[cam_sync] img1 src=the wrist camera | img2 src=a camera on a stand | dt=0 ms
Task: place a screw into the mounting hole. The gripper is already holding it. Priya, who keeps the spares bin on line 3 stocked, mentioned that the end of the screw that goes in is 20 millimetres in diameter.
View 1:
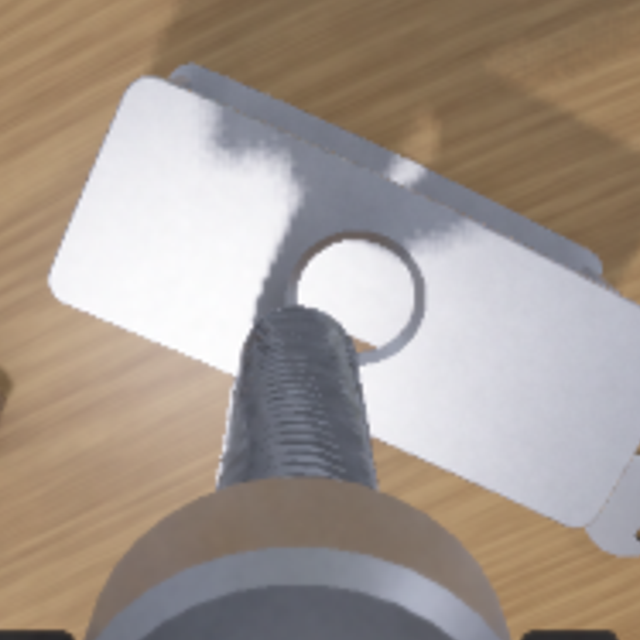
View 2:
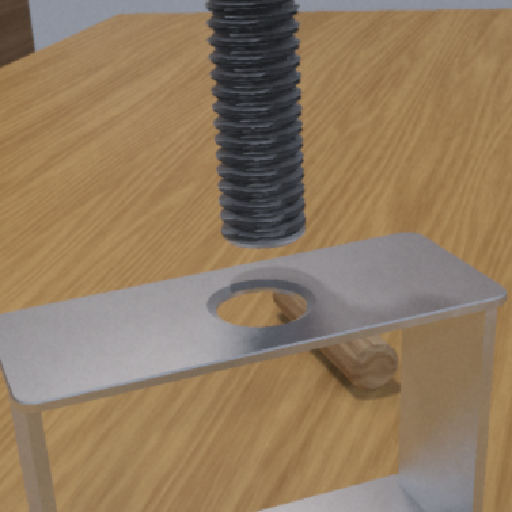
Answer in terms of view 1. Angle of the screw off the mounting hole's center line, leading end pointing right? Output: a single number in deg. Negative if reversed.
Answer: 0
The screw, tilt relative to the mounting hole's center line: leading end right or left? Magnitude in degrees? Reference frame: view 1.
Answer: 0°
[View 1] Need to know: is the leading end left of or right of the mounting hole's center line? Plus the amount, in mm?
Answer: 10.1 mm left
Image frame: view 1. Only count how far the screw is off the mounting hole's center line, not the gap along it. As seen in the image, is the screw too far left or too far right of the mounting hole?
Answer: Too far left
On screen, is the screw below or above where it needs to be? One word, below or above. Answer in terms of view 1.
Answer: below
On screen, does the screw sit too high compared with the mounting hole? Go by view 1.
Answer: No
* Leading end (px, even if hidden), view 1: x=297, y=360
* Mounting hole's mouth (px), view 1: x=356, y=299
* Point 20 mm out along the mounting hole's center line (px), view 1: x=361, y=325
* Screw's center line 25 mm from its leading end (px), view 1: x=297, y=403
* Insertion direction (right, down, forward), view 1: [0.01, -0.46, 0.89]
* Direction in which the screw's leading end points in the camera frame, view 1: [0.00, -0.46, 0.89]
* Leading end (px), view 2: x=263, y=233
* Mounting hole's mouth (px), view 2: x=261, y=302
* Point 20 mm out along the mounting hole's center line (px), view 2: x=257, y=218
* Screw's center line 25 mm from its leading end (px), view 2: x=258, y=127
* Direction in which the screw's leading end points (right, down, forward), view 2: [0.08, 0.89, 0.45]
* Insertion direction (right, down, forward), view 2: [0.07, 0.89, 0.45]
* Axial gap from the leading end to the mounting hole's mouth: 11.2 mm
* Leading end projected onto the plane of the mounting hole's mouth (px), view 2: x=265, y=278
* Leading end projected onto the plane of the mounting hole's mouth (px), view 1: x=298, y=343
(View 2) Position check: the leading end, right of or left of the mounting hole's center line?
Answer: Right
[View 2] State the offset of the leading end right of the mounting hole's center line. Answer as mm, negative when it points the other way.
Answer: 1.2
